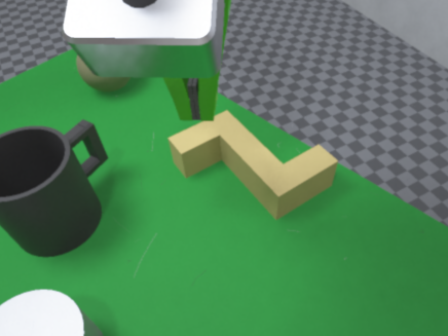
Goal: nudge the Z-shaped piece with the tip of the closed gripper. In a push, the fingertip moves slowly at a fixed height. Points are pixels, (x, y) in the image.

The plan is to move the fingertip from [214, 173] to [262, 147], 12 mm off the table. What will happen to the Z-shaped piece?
It slides, and turns clockwise by about 35° (seen from above).
